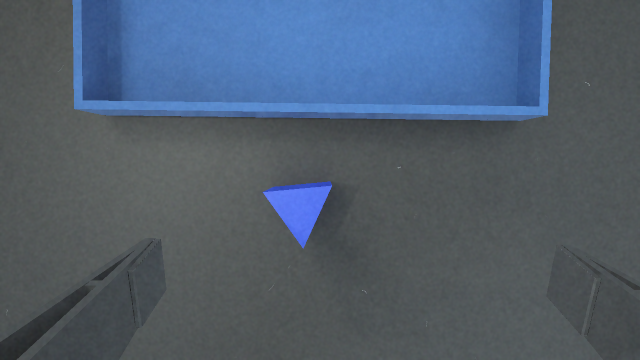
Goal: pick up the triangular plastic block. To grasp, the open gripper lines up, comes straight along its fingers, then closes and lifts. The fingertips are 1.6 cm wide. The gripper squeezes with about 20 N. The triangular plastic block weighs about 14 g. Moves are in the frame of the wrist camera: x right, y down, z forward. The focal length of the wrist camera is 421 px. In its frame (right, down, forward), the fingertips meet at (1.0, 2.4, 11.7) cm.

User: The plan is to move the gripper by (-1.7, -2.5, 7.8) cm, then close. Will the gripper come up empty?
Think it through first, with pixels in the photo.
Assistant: Open fingertips: (189, 176) and (420, 180)
Their height above the table: 2.6 cm
Way in: clear.
The fingers overlap it by 1.5 cm from their tips.
Width at the pads: 2.9 cm
Once gripped, the pads press on it head-on.
Weight: about 14 g
Center of mass: (301, 204)
The pads can hold that.
Answer: No.
